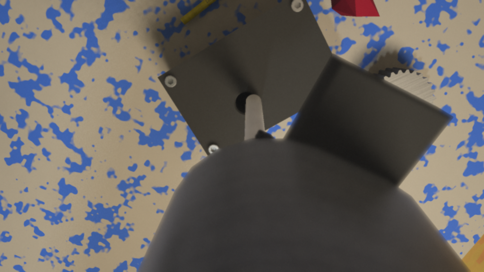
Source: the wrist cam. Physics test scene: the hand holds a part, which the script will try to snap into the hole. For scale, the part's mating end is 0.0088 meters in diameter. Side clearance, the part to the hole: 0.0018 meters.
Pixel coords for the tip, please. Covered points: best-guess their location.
(253, 101)
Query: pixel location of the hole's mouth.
(246, 103)
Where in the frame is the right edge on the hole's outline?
(256, 103)
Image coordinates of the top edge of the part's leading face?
(253, 94)
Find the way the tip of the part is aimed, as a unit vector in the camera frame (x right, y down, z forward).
[0.02, -0.40, 0.91]
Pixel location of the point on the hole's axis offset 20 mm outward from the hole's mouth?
(247, 109)
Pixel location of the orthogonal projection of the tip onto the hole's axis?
(246, 103)
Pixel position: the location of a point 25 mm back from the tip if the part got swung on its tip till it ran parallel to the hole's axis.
(255, 110)
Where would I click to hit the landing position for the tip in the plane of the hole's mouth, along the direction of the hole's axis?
(253, 100)
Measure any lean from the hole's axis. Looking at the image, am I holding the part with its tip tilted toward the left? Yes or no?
No
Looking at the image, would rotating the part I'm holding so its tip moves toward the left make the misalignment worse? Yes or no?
No
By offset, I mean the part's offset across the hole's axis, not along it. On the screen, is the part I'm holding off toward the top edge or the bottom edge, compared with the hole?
top
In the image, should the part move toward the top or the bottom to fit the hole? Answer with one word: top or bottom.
bottom
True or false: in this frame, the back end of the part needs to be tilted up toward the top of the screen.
True
